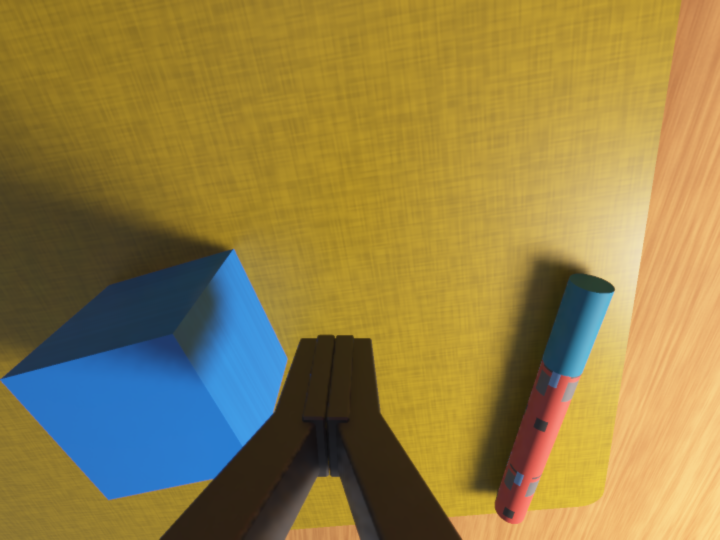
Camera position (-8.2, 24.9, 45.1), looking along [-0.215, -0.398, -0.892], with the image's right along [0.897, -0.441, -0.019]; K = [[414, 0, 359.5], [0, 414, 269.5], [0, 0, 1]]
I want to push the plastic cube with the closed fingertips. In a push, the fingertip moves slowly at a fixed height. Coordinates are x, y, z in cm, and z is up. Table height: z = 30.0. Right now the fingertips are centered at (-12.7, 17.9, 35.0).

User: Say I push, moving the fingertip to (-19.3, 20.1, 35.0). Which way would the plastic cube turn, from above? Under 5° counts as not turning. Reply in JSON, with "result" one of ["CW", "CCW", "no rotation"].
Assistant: {"result": "CCW"}

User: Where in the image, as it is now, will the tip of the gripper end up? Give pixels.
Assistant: (126, 380)

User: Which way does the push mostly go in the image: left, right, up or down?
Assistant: left
